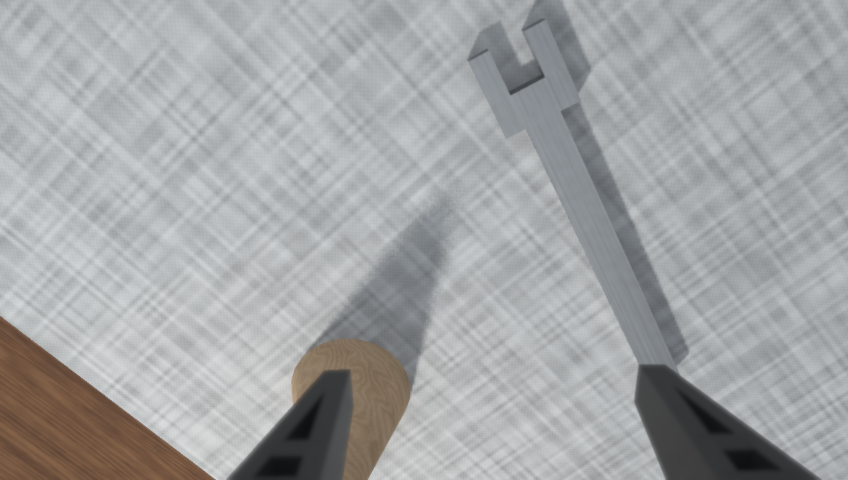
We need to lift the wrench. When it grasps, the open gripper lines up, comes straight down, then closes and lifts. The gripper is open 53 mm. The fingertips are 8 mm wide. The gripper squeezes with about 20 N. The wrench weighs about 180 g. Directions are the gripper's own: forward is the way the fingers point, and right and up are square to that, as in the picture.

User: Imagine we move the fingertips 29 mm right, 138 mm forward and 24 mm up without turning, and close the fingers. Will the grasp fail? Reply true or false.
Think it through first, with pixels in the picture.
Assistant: Open fingertips: (466, 115) and (607, 111)
Their height above the table: 11 mm
Way in: clear.
Between the pads: nothing. They close 3 mm short of it.
Answer: true

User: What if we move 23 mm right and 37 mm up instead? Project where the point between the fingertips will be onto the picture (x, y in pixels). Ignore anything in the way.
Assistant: (639, 194)
